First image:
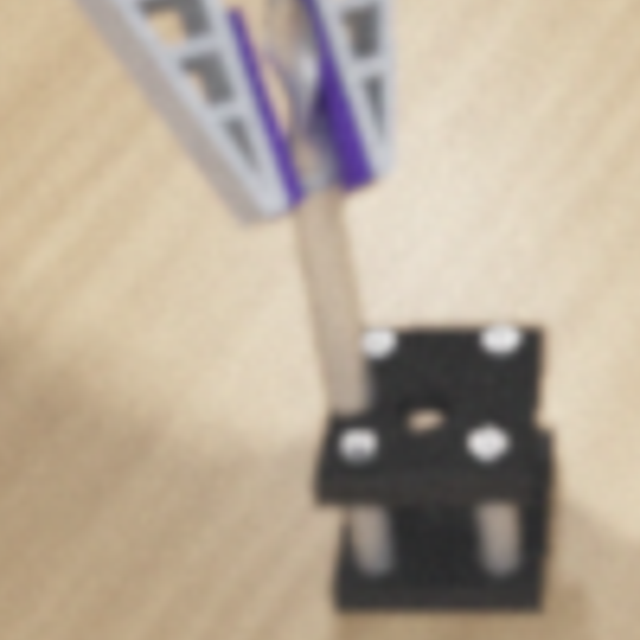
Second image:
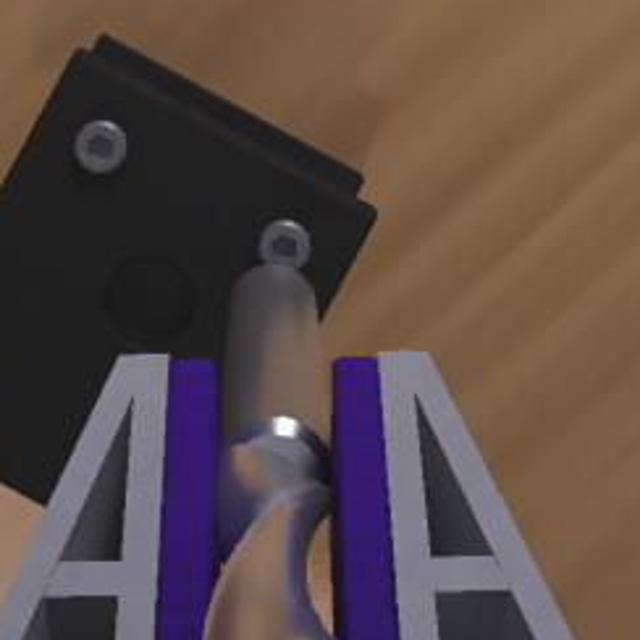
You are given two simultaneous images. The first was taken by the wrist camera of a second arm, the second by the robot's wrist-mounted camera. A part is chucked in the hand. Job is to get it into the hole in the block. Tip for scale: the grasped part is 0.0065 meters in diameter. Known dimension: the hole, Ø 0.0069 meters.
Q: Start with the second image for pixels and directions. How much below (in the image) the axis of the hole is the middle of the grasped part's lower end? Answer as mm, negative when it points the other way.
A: -1.2
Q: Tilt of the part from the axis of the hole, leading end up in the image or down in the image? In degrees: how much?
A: 3° up
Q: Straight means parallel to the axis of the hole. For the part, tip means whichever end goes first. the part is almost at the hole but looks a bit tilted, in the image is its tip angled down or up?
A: its tip is angled up.
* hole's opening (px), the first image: (422, 405)
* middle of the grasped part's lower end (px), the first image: (350, 401)
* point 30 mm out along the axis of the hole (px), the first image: (397, 209)
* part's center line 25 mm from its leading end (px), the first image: (321, 230)
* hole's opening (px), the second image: (148, 304)
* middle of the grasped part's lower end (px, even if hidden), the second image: (272, 304)
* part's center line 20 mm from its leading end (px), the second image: (273, 398)
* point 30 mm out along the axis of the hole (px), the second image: (110, 422)
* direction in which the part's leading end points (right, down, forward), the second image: [0.00, -0.05, 1.00]
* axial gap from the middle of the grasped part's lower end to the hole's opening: 5.3 mm
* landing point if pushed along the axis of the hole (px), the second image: (272, 288)
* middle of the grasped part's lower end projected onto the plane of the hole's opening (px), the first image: (356, 434)
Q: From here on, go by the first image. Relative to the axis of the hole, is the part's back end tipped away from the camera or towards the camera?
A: away
